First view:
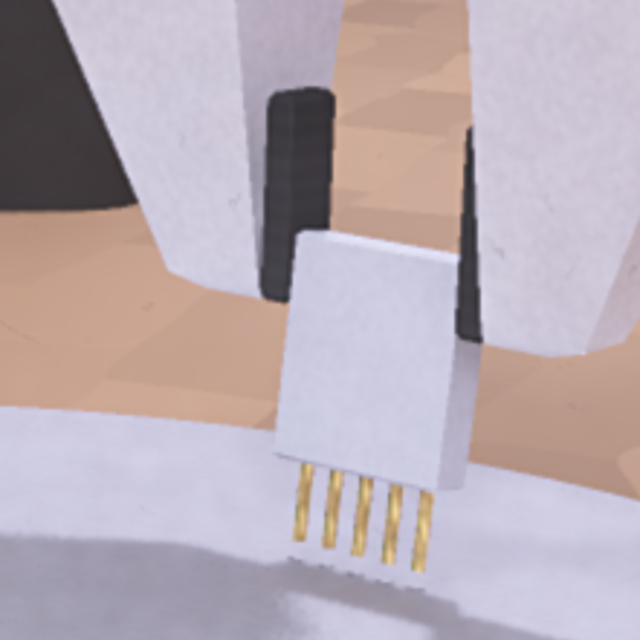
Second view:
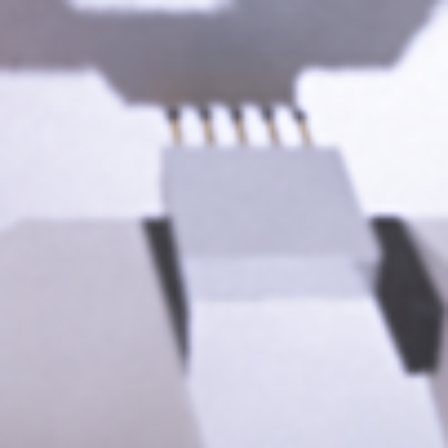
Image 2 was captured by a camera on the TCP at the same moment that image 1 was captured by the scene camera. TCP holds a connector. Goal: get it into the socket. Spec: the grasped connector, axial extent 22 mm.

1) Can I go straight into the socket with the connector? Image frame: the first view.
Yes. It's lined up and straight, so guide it straight in.
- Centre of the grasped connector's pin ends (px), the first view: (357, 555)
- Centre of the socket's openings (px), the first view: (355, 573)
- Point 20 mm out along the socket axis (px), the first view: (390, 287)
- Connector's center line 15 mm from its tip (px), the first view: (383, 341)
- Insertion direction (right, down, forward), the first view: [-0.13, 0.95, 0.27]
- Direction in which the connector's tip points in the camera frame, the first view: [-0.12, 0.95, 0.27]
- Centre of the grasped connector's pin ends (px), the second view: (239, 125)
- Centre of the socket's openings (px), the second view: (237, 117)
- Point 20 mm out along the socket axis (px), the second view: (272, 257)
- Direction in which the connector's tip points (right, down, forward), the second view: [0.00, -0.45, 0.89]
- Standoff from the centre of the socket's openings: 1 mm
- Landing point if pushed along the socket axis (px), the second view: (237, 117)
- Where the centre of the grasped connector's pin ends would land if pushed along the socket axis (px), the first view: (355, 573)
